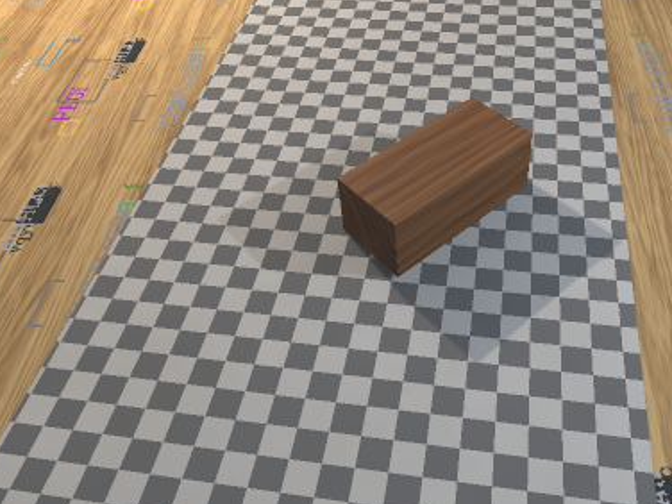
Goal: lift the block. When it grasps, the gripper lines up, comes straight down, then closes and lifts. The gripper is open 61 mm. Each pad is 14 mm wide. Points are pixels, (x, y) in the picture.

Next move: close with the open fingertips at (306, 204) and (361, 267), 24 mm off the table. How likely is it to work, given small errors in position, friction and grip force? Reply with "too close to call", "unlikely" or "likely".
unlikely
